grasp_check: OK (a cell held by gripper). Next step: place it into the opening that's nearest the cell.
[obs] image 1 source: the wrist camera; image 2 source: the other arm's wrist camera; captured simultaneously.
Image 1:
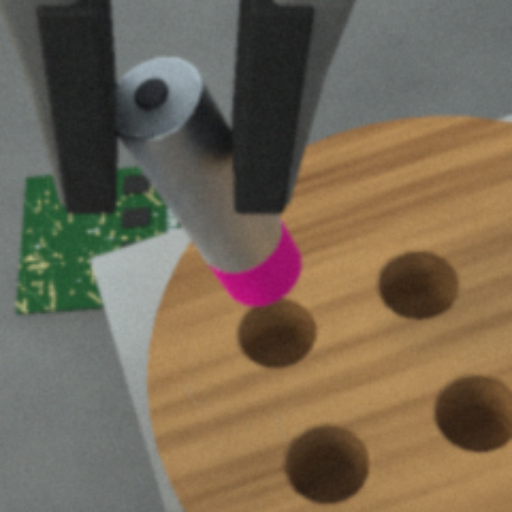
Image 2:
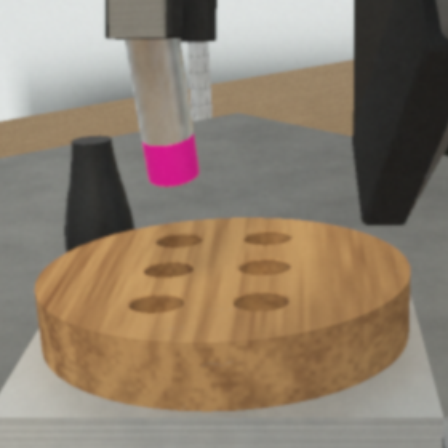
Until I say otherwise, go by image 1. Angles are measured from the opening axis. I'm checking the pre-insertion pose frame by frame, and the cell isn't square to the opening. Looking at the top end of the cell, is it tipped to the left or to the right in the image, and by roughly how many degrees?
To the left, about 12°
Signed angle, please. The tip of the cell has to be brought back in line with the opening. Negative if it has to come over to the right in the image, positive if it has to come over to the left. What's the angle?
12°
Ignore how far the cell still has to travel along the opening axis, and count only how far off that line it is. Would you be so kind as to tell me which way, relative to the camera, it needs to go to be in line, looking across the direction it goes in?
Away from the camera
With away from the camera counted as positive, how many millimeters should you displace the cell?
7.8 mm
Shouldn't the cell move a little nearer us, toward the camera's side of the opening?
No
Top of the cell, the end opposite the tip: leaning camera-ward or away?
Away
